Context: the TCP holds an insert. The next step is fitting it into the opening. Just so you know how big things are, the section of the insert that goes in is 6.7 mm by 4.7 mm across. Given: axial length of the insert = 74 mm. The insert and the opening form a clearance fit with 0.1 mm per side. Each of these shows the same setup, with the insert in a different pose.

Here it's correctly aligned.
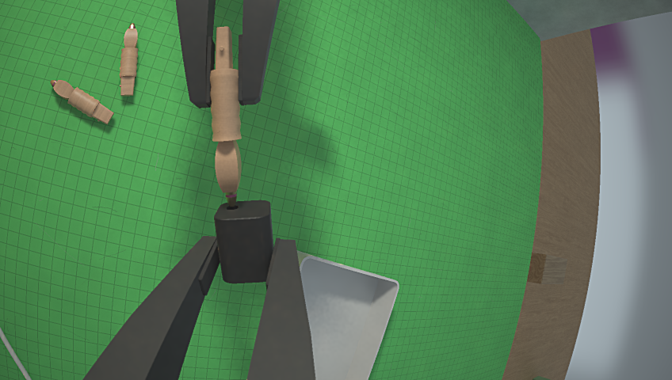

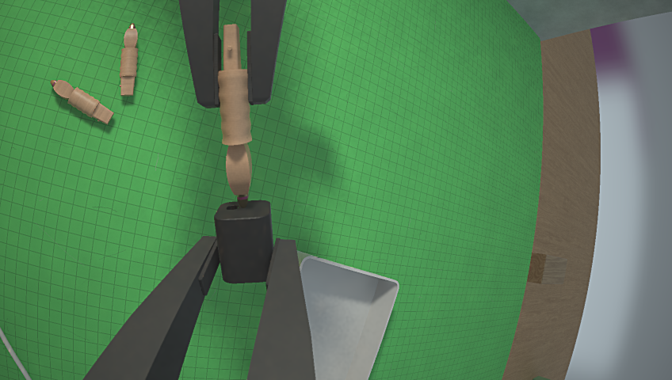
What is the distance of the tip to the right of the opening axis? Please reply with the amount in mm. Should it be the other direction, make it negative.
4.9
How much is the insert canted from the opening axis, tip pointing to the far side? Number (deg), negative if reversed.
5.3
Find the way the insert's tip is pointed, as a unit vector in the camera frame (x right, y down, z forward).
[0.02, 0.95, 0.32]

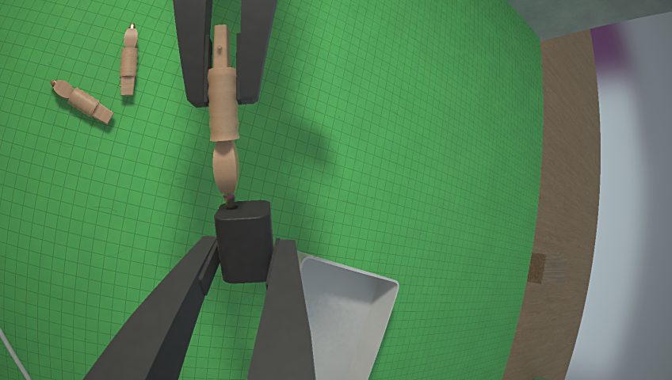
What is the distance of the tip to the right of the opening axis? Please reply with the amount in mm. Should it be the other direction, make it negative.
-0.9
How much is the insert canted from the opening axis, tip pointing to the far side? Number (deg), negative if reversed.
-0.2
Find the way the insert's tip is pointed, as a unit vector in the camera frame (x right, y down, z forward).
[0.02, 0.97, 0.23]

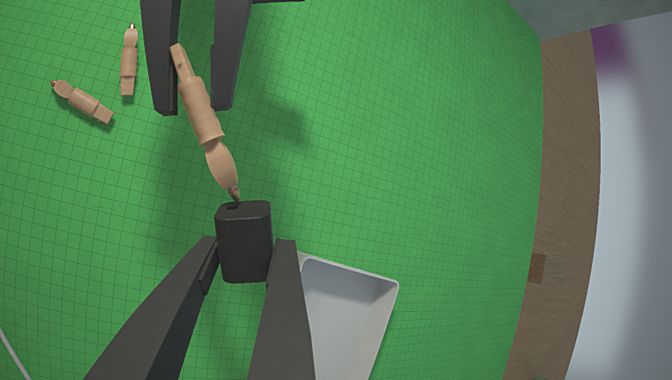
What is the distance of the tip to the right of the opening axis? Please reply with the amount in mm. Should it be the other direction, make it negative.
2.7
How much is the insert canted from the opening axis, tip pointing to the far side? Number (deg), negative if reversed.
-8.7
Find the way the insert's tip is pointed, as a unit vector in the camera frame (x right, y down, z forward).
[0.38, 0.91, 0.18]

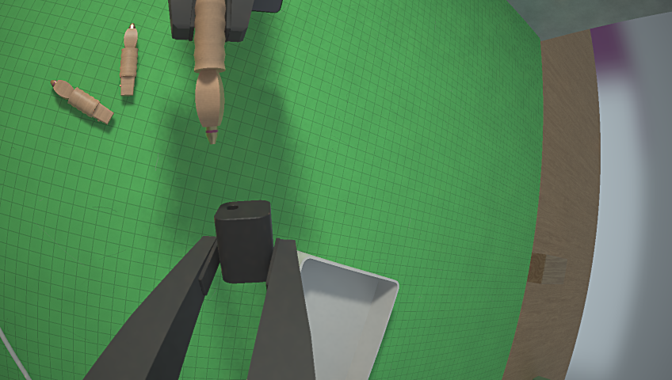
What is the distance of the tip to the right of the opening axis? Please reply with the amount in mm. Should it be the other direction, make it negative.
-5.9
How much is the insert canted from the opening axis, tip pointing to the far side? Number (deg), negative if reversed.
0.0
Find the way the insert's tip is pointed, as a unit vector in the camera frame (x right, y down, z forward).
[0.02, 0.97, 0.23]

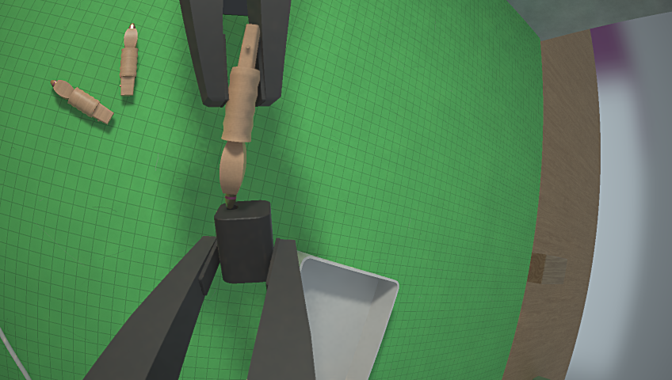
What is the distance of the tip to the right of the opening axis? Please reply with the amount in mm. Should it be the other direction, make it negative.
-1.1
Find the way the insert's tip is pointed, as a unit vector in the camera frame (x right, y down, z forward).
[-0.15, 0.97, 0.19]

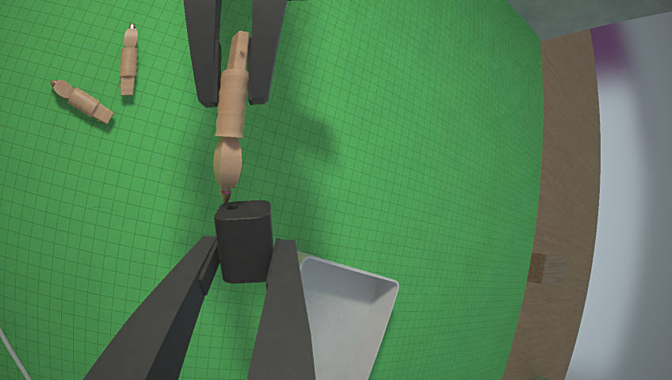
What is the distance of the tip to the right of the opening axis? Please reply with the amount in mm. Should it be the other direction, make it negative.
-3.0
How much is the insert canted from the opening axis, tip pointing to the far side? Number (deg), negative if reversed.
-5.0
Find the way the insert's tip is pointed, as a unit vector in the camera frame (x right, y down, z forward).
[-0.09, 0.99, 0.10]

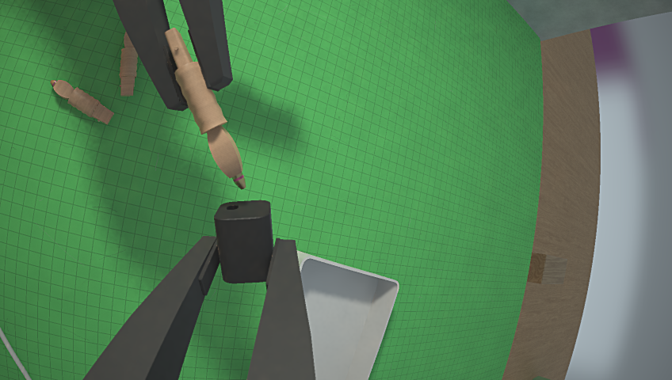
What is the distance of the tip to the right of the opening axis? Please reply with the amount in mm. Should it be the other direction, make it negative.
5.6
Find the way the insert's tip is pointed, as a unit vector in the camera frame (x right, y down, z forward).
[0.40, 0.88, 0.27]
